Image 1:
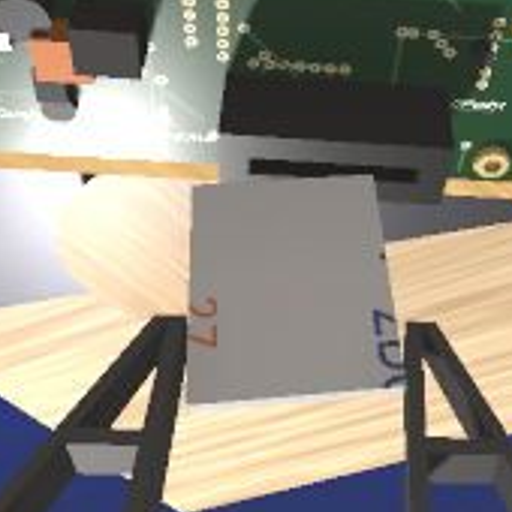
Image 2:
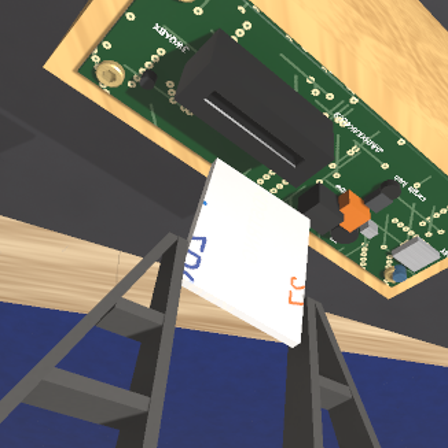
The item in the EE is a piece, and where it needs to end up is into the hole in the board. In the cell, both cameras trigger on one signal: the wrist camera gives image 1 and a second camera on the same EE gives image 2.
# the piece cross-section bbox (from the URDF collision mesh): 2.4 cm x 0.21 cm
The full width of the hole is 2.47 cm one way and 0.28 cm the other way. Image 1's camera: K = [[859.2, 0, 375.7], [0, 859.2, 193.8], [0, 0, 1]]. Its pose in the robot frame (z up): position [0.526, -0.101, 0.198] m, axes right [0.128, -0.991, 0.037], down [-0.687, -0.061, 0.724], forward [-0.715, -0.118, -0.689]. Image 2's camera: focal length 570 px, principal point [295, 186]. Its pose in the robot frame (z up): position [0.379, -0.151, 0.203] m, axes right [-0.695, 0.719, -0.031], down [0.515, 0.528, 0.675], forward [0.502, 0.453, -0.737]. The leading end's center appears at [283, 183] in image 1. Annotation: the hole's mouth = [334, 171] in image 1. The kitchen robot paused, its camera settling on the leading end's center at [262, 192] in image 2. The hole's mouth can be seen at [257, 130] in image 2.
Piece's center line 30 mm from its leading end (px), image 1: [296, 383]
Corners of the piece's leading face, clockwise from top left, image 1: [191, 184], [372, 173], [372, 183], [193, 194]
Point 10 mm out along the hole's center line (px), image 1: [334, 222]
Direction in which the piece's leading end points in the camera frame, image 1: [-0.12, -0.75, 0.65]
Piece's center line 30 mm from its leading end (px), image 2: [241, 304]
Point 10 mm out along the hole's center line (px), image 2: [252, 161]
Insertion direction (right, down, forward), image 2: [0.03, -0.68, 0.74]
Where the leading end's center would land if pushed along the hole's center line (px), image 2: [265, 164]
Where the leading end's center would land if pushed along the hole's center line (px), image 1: [286, 139]
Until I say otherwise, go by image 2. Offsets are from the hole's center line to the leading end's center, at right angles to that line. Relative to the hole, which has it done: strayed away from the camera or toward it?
away
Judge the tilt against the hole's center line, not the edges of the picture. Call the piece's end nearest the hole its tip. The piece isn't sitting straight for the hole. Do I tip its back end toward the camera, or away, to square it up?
Away
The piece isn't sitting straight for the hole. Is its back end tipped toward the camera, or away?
Toward
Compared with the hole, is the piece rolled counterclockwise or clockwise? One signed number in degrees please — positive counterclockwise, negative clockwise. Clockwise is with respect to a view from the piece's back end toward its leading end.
5
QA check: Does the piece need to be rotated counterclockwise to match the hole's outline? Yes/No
No
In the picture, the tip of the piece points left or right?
right
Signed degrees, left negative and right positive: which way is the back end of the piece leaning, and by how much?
-3°
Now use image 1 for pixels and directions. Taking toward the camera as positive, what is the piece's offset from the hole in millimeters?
6 mm
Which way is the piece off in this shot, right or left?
It's off to the left.
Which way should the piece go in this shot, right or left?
It should go right.
